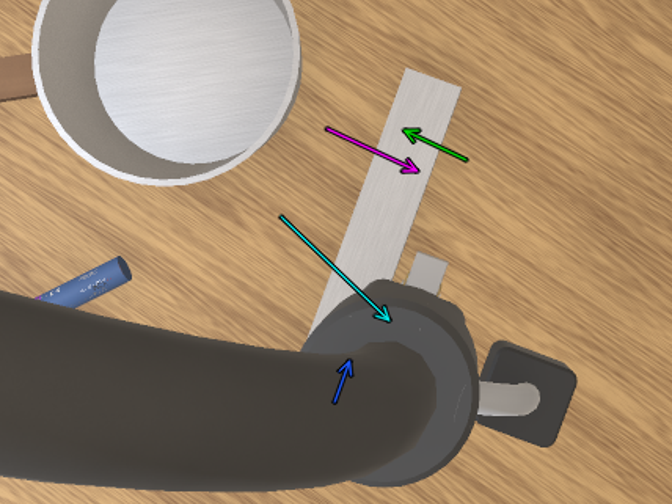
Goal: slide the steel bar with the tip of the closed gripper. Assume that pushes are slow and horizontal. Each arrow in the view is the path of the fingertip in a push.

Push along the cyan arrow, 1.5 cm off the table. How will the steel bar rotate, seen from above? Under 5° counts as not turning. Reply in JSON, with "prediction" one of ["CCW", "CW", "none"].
{"prediction": "CCW"}
